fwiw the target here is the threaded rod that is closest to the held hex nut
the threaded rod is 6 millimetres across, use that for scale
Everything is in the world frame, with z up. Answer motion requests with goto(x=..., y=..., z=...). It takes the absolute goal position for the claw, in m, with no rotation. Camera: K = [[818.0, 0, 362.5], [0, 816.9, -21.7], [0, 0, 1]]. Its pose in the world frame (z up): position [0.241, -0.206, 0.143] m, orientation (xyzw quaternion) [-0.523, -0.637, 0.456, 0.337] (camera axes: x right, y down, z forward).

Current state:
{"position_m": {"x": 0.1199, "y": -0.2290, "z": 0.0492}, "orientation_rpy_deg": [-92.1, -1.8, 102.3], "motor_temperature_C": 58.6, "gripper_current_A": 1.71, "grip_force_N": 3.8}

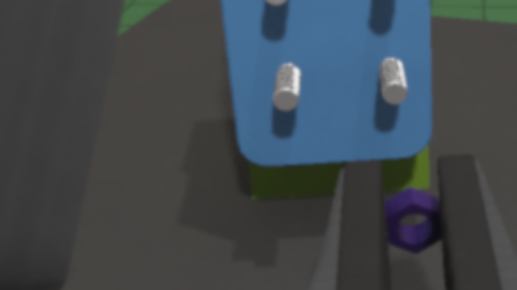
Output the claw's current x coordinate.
0.1199
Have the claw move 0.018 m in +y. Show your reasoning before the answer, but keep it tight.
Now at {"x": 0.1199, "y": -0.2290, "z": 0.0492}
Move by {"x": 0.0000, "y": 0.0180, "z": 0.0000}
x: 0.1199 + 0.0000 = 0.1199
y: -0.2290 + 0.0180 = -0.2110
z: 0.0492 + 0.0000 = 0.0492
Answer: goto(x=0.1199, y=-0.2110, z=0.0492)
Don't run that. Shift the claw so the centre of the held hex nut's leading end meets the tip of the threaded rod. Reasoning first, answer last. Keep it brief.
Now at {"x": 0.1199, "y": -0.2290, "z": 0.0492}
Move by {"x": -0.0410, "y": -0.0111, "z": 0.0008}
x: 0.1199 - 0.0410 = 0.0789
y: -0.2290 - 0.0111 = -0.2401
z: 0.0492 + 0.0008 = 0.0500
Answer: goto(x=0.0789, y=-0.2401, z=0.0500)
